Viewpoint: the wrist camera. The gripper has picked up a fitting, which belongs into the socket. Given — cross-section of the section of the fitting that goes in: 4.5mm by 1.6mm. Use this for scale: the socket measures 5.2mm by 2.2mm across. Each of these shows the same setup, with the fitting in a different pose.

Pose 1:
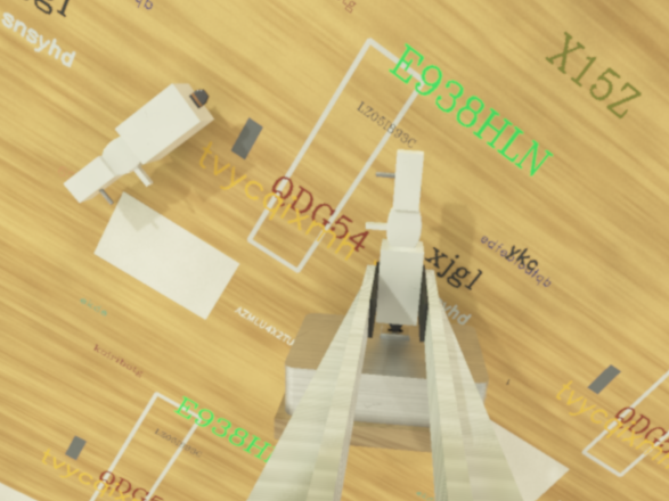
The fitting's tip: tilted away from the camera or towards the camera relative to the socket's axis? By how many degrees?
0°
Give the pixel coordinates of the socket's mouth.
(395,330)
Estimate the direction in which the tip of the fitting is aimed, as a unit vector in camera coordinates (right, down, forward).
[-0.07, 0.93, 0.37]

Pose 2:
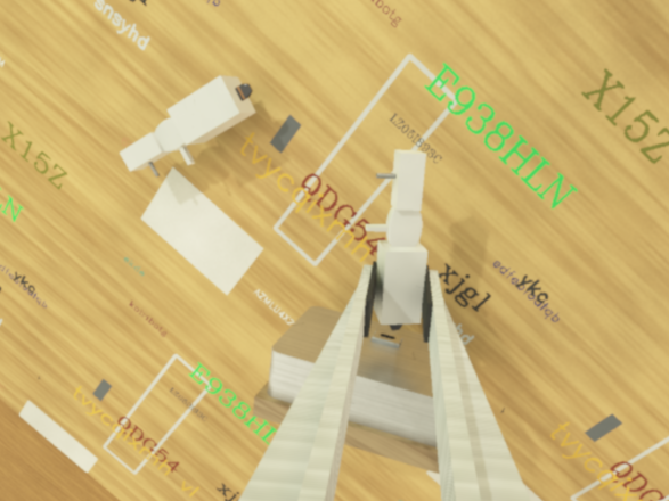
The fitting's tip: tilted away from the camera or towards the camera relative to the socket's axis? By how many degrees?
0°
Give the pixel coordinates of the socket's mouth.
(387,336)
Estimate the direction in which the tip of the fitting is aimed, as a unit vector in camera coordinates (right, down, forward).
[-0.07, 0.93, 0.37]

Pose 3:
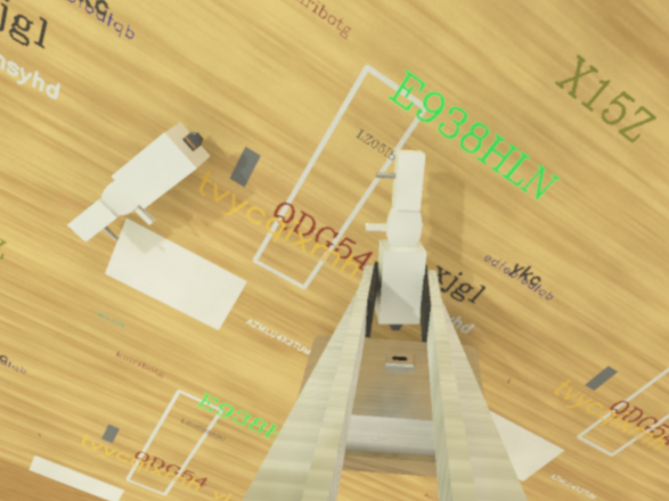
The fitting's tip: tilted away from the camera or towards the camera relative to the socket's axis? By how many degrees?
11° towards
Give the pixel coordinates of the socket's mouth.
(399,358)
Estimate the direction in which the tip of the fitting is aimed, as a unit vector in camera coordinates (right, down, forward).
[-0.07, 0.93, 0.37]

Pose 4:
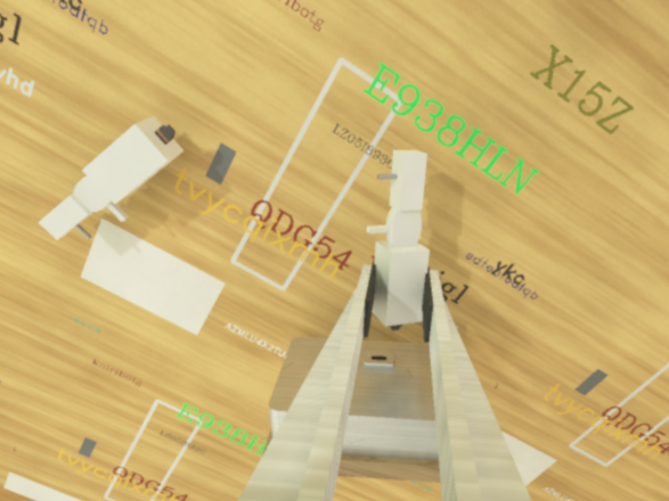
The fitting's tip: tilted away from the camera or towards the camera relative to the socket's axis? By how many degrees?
8° towards
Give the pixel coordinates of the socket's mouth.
(379,358)
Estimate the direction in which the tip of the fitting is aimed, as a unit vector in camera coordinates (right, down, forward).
[-0.07, 0.93, 0.37]

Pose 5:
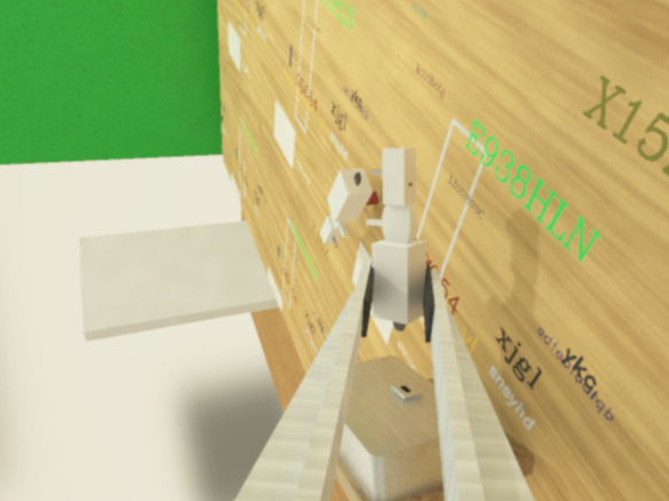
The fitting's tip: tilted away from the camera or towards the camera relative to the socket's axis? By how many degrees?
1° towards
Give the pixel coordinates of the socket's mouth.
(405,389)
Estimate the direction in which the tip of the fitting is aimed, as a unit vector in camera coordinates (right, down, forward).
[0.01, 0.97, 0.25]

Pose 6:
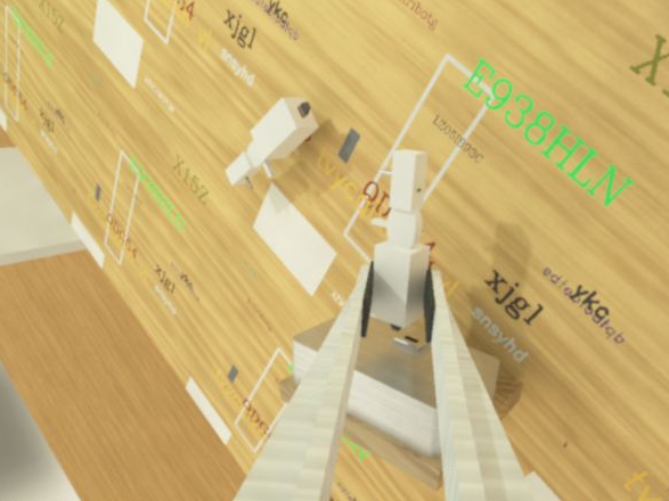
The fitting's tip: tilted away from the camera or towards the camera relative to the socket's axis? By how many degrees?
0°
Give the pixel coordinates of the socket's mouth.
(411,339)
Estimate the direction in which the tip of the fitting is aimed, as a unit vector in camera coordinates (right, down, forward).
[-0.07, 0.93, 0.37]

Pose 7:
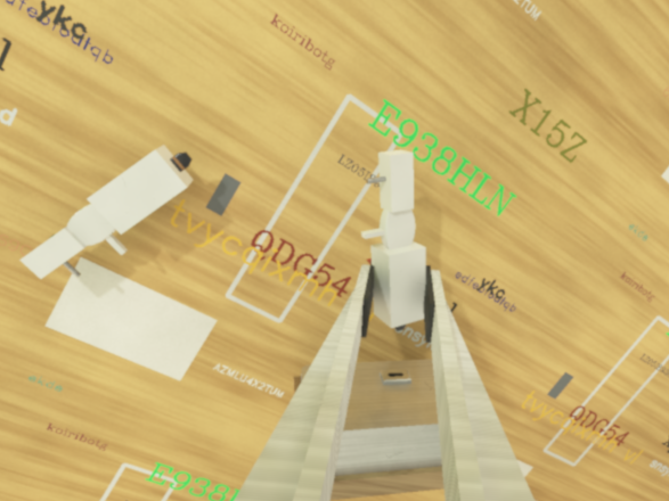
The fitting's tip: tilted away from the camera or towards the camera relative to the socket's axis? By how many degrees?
2° away
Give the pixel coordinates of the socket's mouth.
(395,374)
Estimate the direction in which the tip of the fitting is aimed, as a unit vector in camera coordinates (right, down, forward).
[0.04, 0.92, 0.38]

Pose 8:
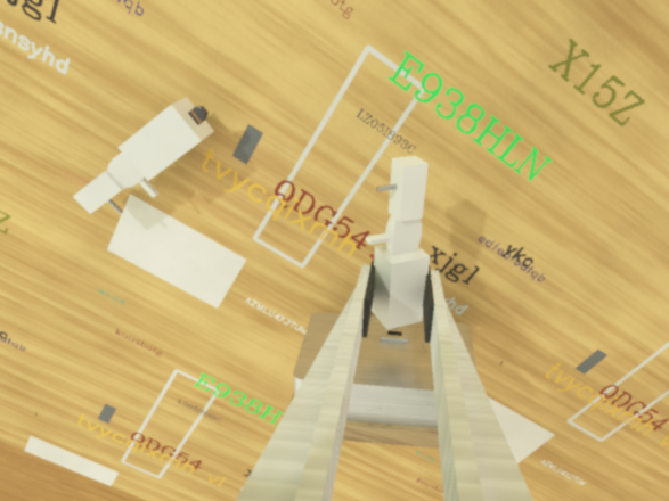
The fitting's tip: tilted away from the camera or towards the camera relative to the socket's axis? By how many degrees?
0°
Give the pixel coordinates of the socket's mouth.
(394,333)
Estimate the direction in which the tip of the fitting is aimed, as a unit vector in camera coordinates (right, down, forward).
[-0.06, 0.85, 0.52]
